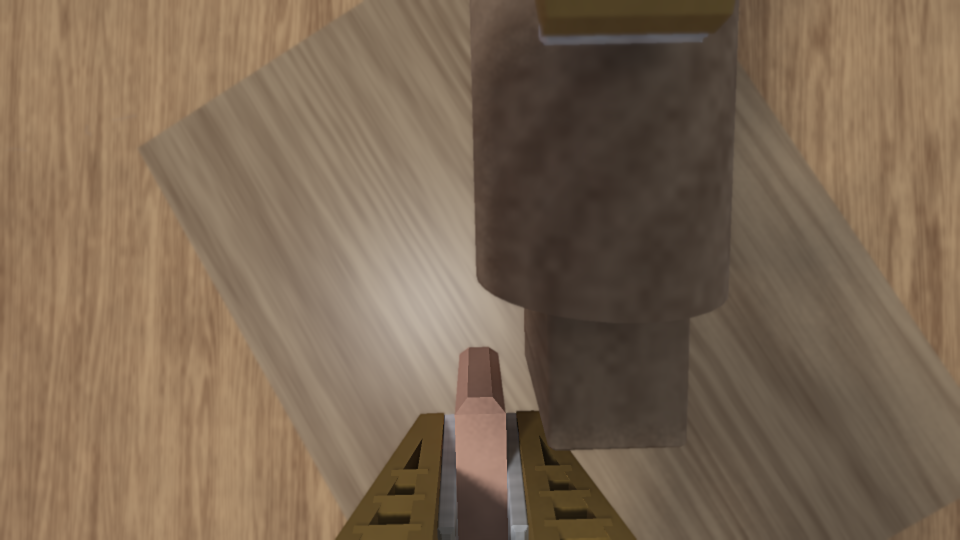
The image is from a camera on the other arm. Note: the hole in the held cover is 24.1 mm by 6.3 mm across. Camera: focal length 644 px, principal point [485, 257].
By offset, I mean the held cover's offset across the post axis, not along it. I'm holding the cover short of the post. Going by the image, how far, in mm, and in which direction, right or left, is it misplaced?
14 mm, right

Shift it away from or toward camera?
Away

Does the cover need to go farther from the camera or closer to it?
Farther from the camera, by 9 mm.

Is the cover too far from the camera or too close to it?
Too close to the camera, by 9 mm.
